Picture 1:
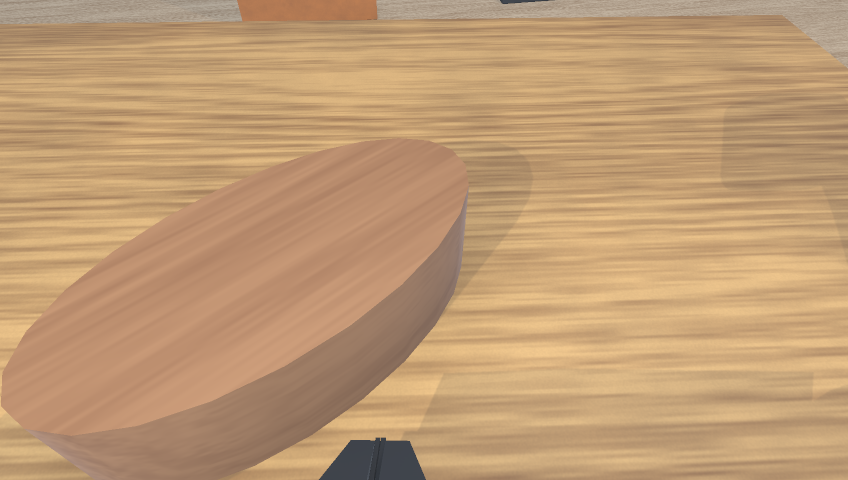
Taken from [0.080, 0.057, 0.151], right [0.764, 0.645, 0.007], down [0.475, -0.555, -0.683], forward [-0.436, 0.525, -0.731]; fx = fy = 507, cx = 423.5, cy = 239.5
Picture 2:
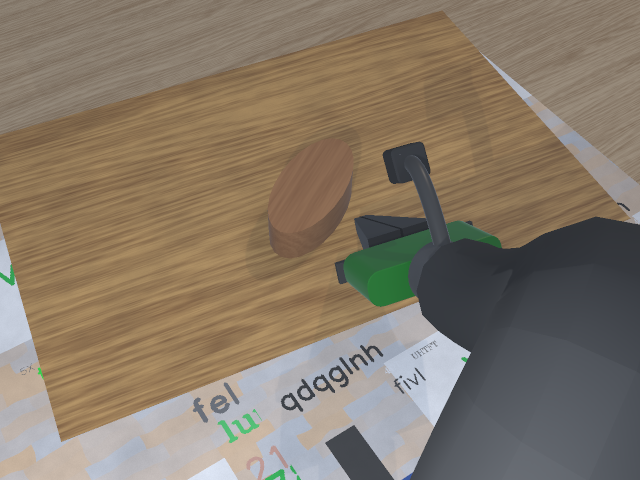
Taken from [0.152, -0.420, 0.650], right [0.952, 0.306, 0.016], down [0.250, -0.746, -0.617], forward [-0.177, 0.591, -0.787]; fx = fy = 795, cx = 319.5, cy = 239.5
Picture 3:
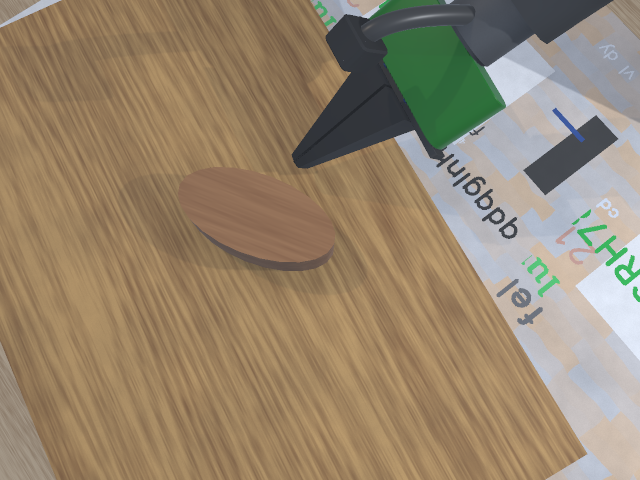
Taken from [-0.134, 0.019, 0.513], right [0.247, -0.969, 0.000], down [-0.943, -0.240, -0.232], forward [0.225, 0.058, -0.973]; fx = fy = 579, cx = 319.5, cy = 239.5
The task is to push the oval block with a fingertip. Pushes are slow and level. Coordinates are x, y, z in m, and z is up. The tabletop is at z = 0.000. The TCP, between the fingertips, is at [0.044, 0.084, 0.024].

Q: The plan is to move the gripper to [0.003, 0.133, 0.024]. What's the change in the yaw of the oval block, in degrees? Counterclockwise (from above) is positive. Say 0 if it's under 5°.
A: 22

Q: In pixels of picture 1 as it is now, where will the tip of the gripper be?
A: [392, 263]

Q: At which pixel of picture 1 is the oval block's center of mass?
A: [290, 292]
